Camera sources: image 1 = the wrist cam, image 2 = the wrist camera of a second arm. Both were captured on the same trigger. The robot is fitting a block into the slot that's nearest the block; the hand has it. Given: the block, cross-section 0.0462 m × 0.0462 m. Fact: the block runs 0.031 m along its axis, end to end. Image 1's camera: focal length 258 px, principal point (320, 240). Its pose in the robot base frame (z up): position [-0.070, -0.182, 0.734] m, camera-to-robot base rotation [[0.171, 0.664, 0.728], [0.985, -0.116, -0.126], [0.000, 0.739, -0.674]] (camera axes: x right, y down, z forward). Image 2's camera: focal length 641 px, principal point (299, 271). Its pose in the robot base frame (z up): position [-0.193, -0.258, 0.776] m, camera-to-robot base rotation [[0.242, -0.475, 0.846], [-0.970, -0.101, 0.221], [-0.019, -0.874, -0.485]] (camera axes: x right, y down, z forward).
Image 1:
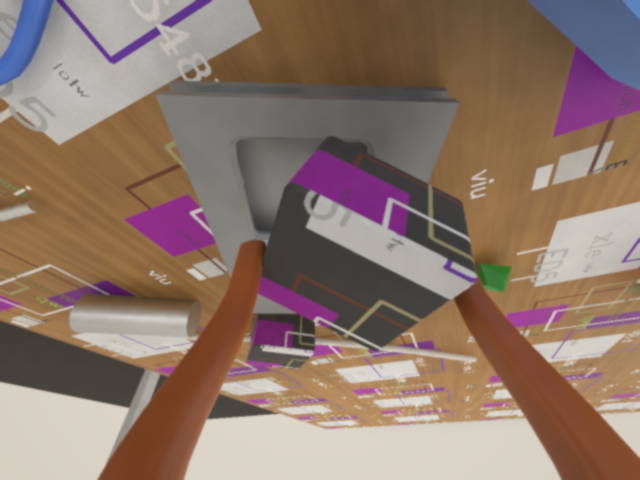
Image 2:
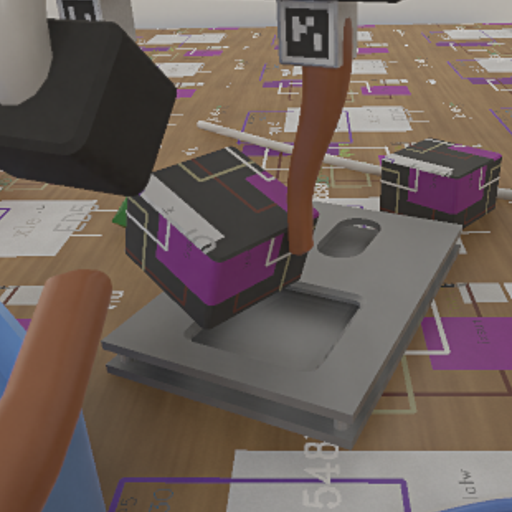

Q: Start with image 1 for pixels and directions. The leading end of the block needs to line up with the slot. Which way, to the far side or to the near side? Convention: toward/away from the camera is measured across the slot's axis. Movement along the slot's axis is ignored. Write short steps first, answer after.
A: Image 1: leading end at (362, 221), slot at (302, 198)
Image 2: leading end at (214, 266), slot at (278, 316)
Let g be the gap along the axis, d the offset away from image 1's camera, and s the offset to the right in image 1
s ≈ 22.7 mm
In image 1 it looks 6.3 mm out along the axis: 0.62 g + 0.77 d - 0.13 s = 6.3
In image 2 it looks 19.0 mm out along the axis: 0.84 g + 0.5 d + 0.22 s = 19.0
Solving: g = 18.3 mm, d = -2.7 mm
=> far side

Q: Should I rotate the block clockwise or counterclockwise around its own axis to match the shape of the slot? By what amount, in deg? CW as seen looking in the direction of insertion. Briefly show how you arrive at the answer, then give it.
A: Across its leading end, its midline runs from (307, 193) to (418, 248)
Matched to the slot, that would run from (304, 208) to (427, 235)
So it's rolled about 18° clockwise
=> counterclockwise, 18 degrees

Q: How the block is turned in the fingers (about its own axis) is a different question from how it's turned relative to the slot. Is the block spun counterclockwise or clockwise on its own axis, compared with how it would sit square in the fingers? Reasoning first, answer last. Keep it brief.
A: Across its leading end, its midline runs from (307, 193) to (418, 248)
Square in the fingers, that would run from (304, 209) to (427, 234)
So it's rolled about 19° clockwise
=> clockwise

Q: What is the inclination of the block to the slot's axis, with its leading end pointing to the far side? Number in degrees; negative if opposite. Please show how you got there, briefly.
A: If it were straight, the block would be seen about 44° from end-on
It's seen about 36° from end-on
Its rear end leans 44 - 36 = 8° to the near side, so its leading end points to the far side
=> 8

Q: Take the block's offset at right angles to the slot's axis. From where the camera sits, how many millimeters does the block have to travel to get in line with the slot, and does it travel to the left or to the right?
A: 22.7 mm, to the left

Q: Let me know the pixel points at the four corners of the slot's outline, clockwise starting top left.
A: (231, 141), (370, 144), (353, 238), (254, 236)

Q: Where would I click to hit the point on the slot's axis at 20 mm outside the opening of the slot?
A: (300, 232)

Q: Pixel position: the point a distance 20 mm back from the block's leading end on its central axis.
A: (350, 259)

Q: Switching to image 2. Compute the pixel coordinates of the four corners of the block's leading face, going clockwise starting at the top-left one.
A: (125, 252), (221, 212), (299, 278), (205, 331)

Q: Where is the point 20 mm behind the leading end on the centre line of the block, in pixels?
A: (221, 223)

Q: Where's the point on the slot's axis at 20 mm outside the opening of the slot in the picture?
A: (276, 268)

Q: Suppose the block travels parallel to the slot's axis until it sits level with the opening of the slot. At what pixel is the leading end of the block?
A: (218, 310)

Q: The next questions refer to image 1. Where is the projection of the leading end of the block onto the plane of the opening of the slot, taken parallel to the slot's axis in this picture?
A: (357, 189)
